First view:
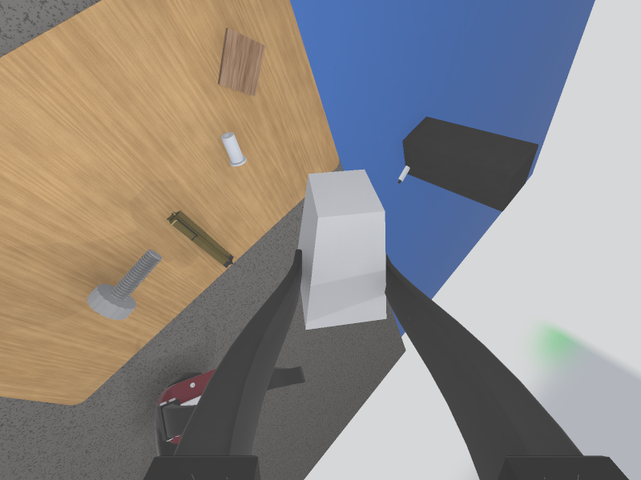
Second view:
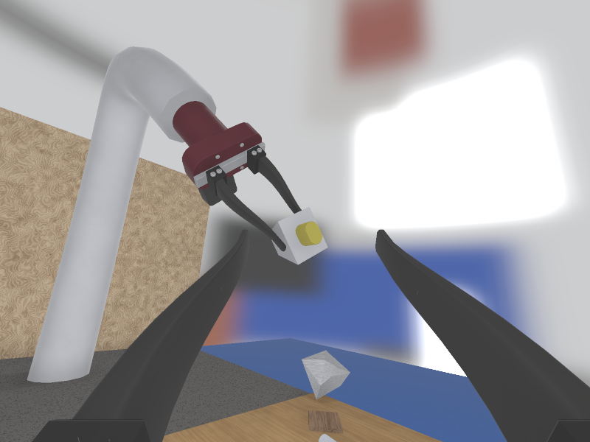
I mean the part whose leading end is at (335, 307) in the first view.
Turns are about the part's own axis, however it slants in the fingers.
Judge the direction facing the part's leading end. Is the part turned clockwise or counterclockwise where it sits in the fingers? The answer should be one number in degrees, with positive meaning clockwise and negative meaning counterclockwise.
8
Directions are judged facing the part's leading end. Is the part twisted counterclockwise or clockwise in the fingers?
clockwise
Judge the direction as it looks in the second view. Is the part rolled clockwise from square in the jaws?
yes
